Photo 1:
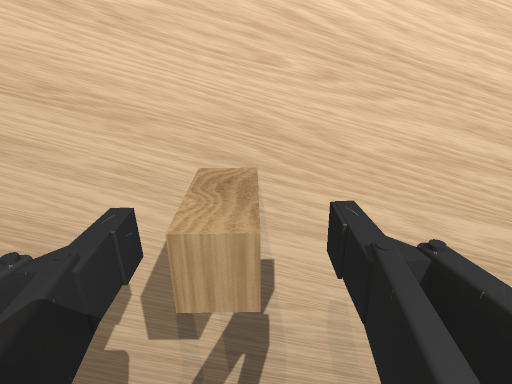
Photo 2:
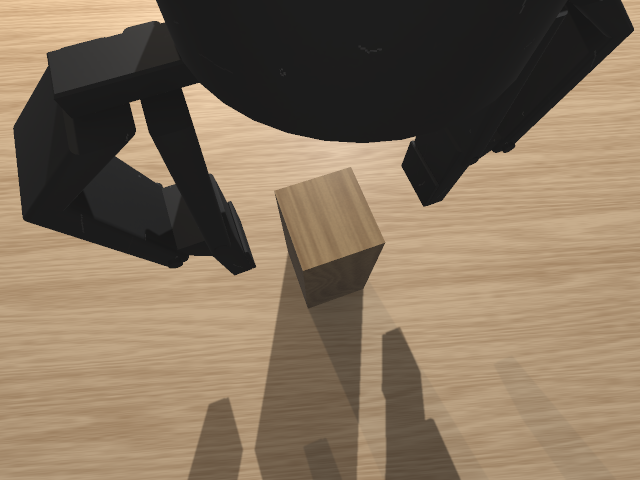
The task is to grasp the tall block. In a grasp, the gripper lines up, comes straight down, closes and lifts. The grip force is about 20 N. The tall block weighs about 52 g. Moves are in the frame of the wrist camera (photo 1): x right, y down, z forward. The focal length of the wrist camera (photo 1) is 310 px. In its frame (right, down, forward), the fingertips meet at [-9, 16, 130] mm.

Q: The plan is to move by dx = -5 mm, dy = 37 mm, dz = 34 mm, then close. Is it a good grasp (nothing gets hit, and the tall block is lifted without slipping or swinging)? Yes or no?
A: No

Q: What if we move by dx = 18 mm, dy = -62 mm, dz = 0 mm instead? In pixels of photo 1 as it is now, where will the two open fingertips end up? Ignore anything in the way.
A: [183, 83] and [372, 77]

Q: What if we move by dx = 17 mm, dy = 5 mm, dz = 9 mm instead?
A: [185, 240] and [361, 235]

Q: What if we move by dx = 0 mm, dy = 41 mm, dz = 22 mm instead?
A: [155, 310] and [317, 305]

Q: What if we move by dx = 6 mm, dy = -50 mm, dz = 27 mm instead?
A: [171, 125] and [327, 121]
